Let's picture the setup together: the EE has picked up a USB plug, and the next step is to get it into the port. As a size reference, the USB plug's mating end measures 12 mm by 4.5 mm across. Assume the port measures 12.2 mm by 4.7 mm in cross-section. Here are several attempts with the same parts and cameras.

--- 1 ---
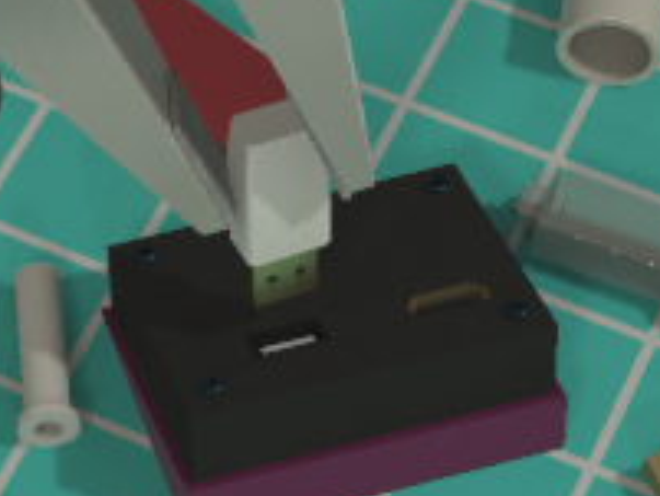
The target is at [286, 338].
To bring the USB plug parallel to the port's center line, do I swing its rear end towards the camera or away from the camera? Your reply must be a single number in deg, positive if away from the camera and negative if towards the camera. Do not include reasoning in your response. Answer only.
2.8

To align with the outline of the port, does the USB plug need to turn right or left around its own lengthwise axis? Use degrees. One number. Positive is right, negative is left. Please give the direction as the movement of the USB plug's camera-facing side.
-4.3

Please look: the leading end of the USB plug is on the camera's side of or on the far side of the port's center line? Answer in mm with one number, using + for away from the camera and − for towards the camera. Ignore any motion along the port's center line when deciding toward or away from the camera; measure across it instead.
1

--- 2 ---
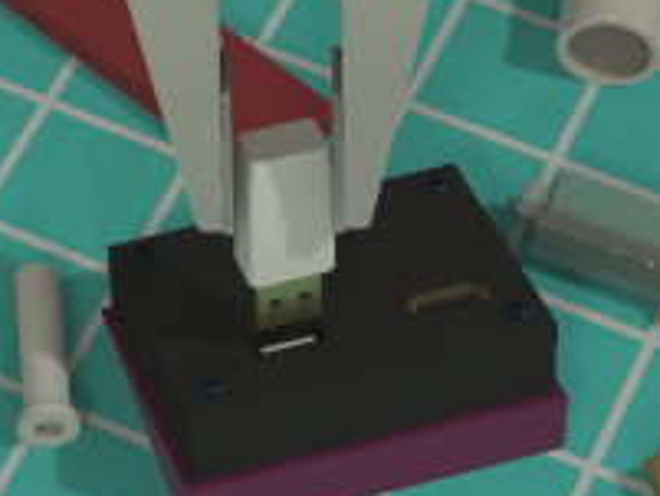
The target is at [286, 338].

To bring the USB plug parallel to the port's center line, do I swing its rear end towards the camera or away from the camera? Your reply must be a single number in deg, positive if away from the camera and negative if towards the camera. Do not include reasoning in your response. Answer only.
0.1

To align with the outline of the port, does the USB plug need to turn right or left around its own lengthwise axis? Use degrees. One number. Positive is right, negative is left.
0.0

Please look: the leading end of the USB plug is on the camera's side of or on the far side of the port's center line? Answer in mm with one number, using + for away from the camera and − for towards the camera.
0

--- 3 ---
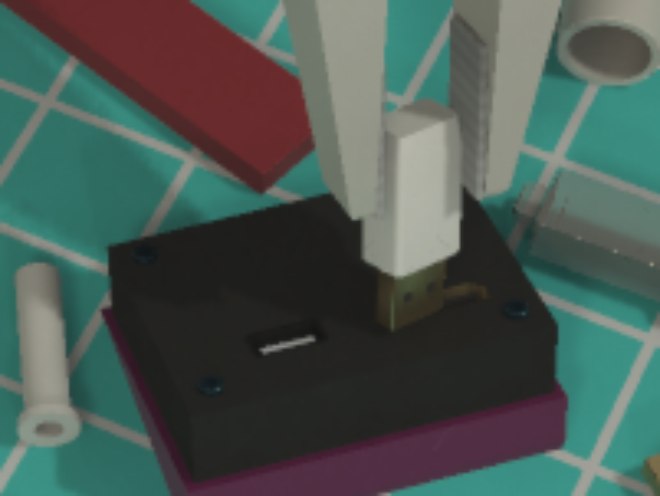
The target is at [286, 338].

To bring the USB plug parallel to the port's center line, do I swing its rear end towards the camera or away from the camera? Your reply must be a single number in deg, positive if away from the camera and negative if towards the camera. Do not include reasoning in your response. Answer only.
-10.6

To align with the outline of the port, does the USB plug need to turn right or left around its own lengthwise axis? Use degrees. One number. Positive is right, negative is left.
-21.3

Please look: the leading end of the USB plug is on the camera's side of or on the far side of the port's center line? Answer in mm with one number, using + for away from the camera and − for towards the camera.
5

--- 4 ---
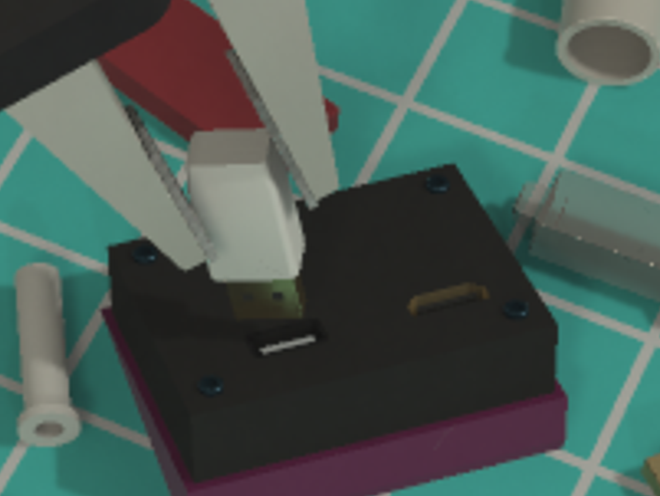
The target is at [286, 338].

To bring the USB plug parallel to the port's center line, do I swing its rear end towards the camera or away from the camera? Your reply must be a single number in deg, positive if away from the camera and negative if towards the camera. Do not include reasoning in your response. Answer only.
3.8

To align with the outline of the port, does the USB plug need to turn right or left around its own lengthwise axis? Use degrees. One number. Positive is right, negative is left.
28.2

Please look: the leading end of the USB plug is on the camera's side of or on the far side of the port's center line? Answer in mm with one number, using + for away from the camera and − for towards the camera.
-1

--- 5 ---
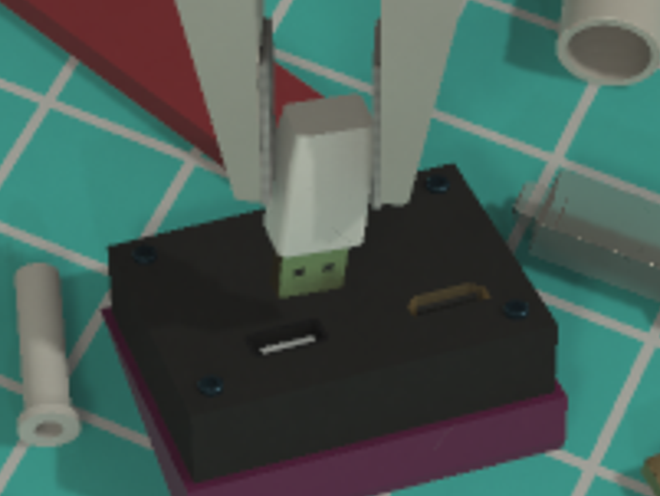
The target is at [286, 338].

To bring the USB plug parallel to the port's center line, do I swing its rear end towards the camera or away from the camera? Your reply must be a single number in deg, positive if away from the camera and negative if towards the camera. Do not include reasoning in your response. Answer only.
3.2

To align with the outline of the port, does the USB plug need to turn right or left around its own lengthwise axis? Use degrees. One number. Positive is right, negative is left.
1.1

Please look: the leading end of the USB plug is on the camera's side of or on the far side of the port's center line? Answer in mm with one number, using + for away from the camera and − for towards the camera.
1
